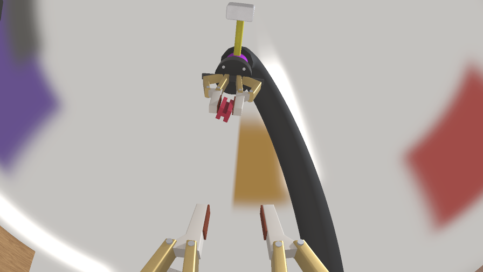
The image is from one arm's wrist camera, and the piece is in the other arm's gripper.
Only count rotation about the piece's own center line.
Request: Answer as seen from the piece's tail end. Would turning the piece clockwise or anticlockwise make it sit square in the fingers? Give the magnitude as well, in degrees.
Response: 17° clockwise
